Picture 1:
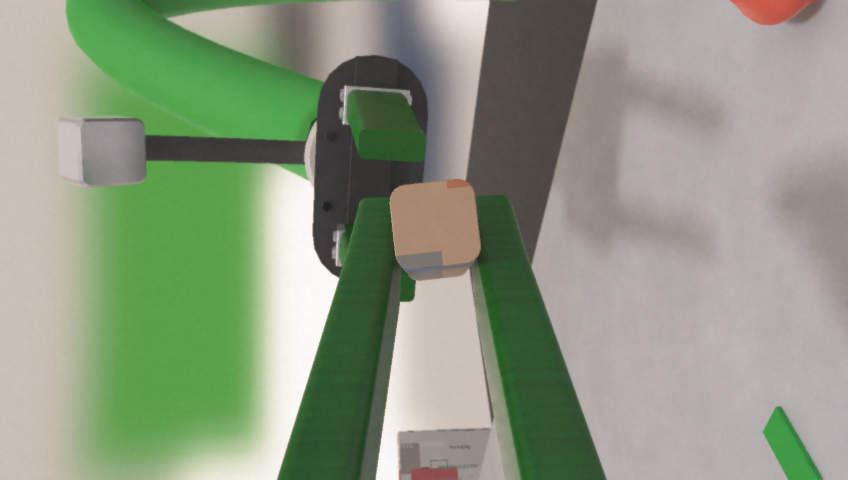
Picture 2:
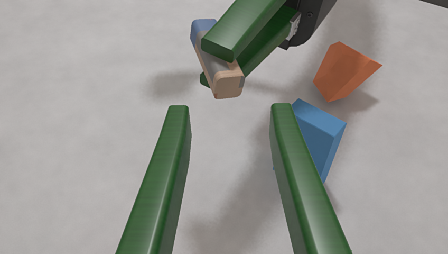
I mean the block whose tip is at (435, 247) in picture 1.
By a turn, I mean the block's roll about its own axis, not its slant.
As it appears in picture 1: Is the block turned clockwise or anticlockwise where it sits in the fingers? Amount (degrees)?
anticlockwise, 5°
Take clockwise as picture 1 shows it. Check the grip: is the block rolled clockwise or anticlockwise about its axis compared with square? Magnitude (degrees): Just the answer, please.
anticlockwise, 5°
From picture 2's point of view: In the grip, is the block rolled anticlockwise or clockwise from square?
clockwise
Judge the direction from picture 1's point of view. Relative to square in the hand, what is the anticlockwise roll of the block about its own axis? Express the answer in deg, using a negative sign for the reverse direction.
5
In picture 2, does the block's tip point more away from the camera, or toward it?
toward
